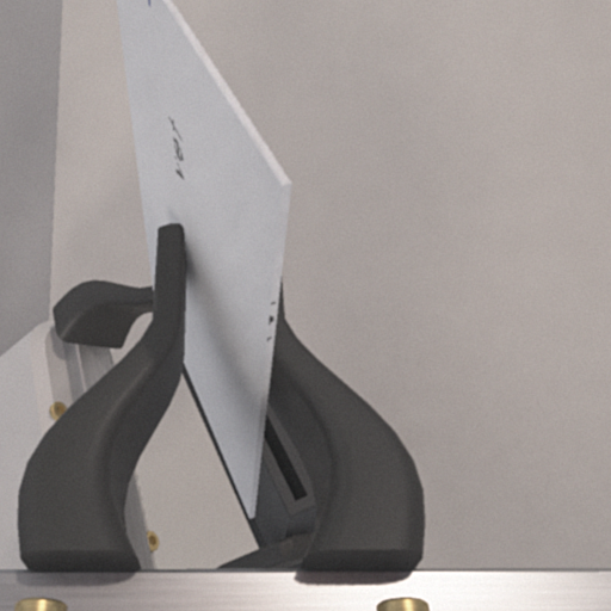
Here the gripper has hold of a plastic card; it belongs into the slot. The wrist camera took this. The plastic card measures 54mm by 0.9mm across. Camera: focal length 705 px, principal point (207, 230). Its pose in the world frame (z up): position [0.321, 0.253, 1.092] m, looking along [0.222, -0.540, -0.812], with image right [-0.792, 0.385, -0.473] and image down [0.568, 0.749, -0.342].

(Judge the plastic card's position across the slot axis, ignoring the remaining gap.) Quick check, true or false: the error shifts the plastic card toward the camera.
True
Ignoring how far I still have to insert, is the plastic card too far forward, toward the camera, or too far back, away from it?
It's too far forward.
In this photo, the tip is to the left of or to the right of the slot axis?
Left
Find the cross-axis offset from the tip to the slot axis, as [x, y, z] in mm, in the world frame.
[-8.7, -1.7, -5.5]
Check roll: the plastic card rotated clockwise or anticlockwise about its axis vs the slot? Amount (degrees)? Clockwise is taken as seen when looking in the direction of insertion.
Clockwise, 1°
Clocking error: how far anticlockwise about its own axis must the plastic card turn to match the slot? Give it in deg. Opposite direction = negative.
1
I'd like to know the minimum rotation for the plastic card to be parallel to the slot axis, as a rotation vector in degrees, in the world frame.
[0, 0, 0]
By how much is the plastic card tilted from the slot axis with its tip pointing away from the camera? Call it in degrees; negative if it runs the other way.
0
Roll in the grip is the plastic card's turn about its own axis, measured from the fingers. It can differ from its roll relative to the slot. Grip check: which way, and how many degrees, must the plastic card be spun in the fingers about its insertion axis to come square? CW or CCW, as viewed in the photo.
CW 22°
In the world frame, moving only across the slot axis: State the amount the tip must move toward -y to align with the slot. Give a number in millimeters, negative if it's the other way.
1.7
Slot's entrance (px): (240, 375)
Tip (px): (197, 390)
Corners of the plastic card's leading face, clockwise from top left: (154, 293), (158, 292), (251, 509), (246, 511)
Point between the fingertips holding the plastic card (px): (217, 239)
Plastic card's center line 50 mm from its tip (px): (189, 230)
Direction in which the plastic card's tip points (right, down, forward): [0.01, 0.64, 0.77]
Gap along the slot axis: 4.1 mm
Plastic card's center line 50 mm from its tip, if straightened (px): (189, 230)
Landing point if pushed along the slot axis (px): (198, 399)
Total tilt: 0°
